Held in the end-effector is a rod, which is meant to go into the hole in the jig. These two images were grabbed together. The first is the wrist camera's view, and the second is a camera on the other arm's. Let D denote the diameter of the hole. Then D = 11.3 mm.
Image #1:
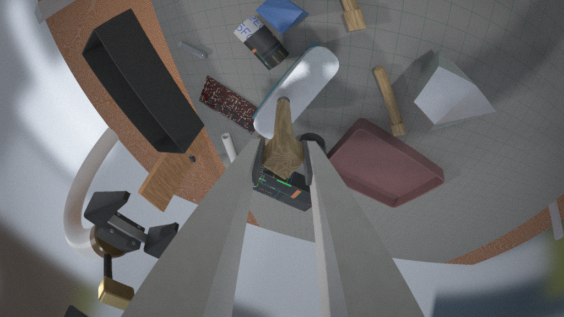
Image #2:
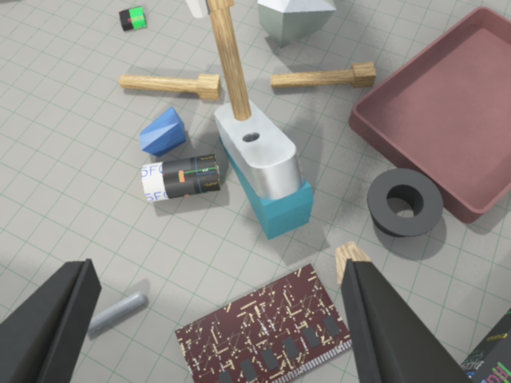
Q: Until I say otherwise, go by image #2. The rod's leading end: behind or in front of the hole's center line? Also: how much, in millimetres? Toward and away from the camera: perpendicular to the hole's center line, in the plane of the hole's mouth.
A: 1.0 mm behind

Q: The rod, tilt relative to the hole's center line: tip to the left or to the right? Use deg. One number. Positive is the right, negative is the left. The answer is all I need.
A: -2.6
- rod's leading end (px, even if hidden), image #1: [283, 104]
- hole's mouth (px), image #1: [283, 102]
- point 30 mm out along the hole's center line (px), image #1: [282, 113]
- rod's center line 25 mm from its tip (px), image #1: [283, 116]
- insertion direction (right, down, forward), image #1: [0.02, -0.51, 0.86]
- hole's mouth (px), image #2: [251, 137]
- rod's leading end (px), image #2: [243, 117]
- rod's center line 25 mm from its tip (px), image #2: [234, 79]
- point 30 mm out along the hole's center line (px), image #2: [238, 93]
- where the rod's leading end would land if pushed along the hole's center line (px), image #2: [248, 137]
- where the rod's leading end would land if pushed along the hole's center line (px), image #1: [283, 100]
